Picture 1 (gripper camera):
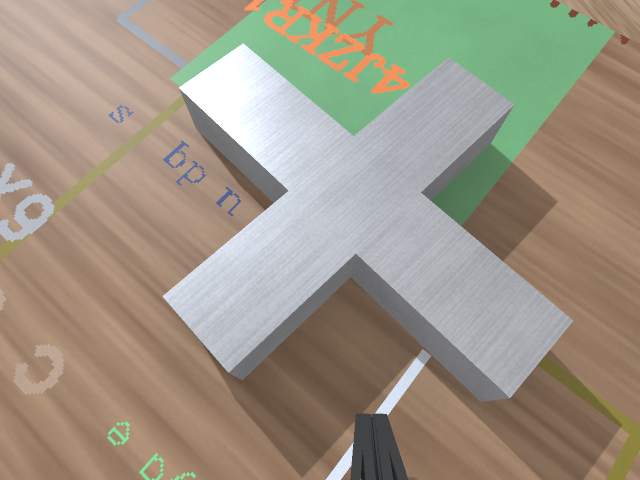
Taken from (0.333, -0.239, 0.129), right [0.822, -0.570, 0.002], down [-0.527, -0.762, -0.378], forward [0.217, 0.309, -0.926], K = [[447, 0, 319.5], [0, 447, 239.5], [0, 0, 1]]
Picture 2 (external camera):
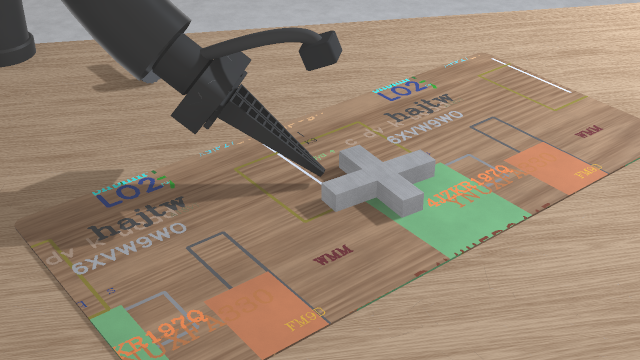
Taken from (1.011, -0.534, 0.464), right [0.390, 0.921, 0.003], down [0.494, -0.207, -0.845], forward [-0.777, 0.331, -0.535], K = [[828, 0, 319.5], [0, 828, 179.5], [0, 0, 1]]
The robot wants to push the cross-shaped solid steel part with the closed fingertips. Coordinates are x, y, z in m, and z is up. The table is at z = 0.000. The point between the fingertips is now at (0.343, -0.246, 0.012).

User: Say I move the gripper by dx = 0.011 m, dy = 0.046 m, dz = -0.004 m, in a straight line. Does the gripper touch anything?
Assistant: Yes
